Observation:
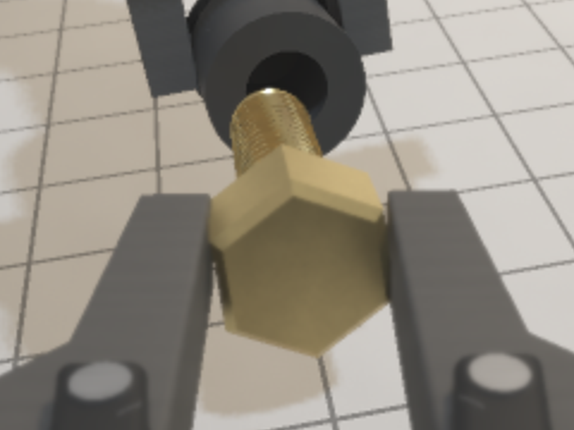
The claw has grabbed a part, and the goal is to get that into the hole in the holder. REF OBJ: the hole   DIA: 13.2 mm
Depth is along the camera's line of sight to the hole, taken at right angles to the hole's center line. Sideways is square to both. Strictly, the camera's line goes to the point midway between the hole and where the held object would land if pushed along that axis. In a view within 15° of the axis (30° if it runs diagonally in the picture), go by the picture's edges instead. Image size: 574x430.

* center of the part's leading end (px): (269, 125)
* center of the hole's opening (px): (287, 91)
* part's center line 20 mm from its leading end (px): (282, 180)
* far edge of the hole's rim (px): (304, 125)
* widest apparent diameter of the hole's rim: 84 px
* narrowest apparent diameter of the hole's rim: 77 px
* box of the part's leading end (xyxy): [230, 88, 308, 161]
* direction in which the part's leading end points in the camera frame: [-0.14, -0.23, 0.96]
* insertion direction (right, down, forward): [-0.22, -0.23, 0.95]
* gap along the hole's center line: 9.9 mm
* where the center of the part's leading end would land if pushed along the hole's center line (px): (259, 103)
